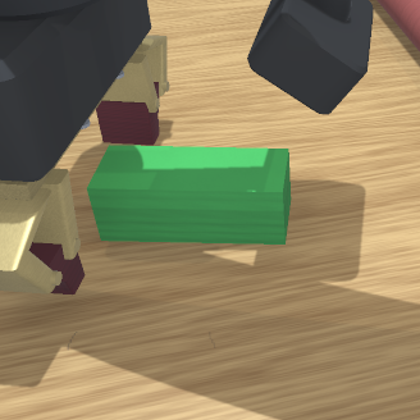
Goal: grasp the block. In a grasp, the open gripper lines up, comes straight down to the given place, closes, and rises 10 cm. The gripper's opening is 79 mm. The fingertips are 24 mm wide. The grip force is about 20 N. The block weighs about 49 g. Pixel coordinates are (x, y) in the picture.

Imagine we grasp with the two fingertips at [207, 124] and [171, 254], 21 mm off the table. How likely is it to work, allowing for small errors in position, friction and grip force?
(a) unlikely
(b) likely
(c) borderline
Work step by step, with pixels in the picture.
Way in: clear.
The fingers overlap it by 6 mm from their tips.
Width at the pads: 27 mm
Once gripped, the pads press on it head-on.
Weight: about 49 g
Center of mass: [196, 194], 1 mm horizontally from the middle of where it's gripped
The pads can hold that.
Answer: b
